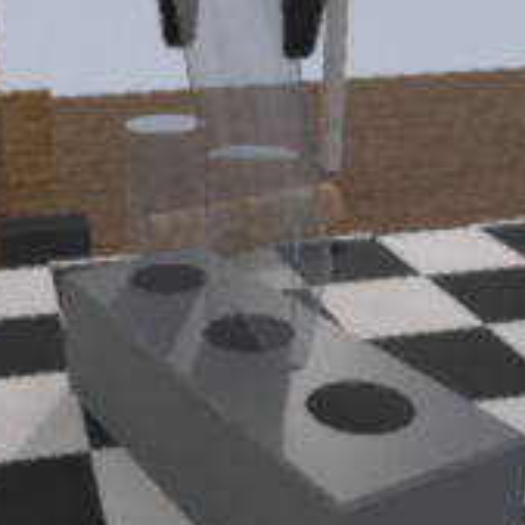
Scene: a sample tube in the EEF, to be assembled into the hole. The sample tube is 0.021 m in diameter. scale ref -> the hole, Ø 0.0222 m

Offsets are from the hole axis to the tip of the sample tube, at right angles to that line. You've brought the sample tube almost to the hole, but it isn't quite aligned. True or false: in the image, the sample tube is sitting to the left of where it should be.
True
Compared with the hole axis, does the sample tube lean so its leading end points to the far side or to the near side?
Near side
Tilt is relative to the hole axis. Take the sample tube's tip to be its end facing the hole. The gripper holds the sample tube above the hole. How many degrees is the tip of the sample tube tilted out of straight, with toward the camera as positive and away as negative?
+16.0°
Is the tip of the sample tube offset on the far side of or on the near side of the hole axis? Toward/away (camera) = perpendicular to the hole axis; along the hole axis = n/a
Near side
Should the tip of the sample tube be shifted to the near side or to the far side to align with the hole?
Far side
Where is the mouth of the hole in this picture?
x=359, y=406
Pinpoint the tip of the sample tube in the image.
x=291, y=369
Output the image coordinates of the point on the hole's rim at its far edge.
x=359, y=380
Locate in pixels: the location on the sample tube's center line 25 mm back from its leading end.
x=271, y=242
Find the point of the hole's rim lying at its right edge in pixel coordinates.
x=415, y=410
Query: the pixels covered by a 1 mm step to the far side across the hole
2.4
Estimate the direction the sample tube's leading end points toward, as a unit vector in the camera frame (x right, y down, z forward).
[0.17, 0.98, 0.08]
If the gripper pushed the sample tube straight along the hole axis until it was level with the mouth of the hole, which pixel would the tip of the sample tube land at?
x=289, y=422
